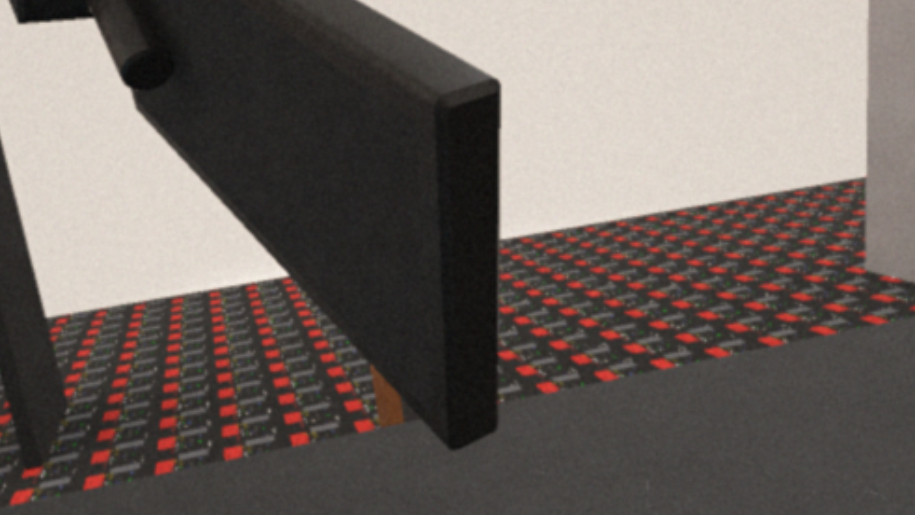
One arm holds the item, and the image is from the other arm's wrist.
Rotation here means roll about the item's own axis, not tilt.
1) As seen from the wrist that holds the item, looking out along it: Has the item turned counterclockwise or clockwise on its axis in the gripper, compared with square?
Clockwise
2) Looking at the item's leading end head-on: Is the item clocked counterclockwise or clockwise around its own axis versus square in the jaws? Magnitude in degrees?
Counterclockwise, 9 degrees
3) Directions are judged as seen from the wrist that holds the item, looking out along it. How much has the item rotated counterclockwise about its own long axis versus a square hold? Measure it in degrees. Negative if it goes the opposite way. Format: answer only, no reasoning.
-9
